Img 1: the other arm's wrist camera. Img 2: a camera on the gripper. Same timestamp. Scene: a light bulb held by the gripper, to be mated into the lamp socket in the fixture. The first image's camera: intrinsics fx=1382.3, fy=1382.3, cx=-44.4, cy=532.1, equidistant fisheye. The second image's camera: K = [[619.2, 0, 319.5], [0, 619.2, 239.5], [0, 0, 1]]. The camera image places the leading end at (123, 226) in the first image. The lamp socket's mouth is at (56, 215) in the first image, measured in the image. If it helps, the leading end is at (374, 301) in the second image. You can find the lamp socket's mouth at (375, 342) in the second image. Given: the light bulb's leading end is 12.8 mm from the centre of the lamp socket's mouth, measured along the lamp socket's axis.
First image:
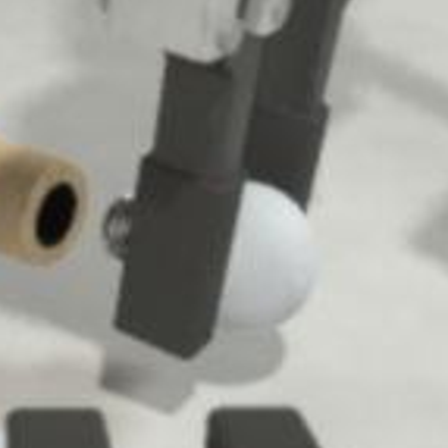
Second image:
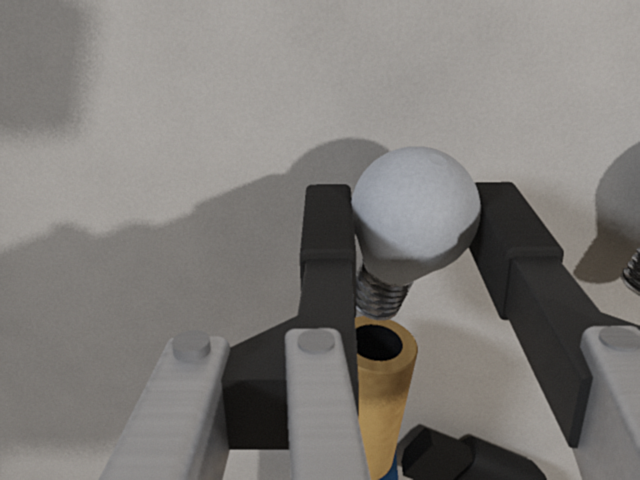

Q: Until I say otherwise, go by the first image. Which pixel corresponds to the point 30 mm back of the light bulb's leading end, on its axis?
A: (257, 263)
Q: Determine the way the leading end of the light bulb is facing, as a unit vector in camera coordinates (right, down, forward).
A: [-0.63, -0.34, 0.70]
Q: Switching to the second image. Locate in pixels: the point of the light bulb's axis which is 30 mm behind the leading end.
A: (420, 197)
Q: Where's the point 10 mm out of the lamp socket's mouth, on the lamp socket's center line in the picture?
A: (381, 308)
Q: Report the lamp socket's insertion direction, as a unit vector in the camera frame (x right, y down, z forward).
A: [-0.09, 0.84, 0.54]
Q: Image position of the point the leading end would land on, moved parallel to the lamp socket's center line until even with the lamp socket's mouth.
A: (366, 344)
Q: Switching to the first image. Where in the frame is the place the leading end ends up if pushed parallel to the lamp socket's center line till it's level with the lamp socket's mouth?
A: (64, 205)
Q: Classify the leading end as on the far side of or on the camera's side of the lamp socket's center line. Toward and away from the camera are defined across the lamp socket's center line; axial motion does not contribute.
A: Far side
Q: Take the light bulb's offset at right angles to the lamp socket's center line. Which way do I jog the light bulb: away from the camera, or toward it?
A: toward
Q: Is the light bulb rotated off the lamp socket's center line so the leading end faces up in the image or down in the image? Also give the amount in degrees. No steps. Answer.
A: Down, 3.4 deg
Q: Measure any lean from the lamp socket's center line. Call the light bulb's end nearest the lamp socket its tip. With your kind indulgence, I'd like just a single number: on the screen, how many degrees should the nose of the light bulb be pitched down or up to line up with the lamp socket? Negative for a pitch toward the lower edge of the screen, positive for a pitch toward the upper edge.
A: +3.4°
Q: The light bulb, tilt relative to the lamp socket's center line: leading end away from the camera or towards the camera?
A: Away
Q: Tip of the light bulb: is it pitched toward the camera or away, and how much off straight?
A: Away, 12.4°
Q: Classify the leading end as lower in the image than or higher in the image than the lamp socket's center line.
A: Higher
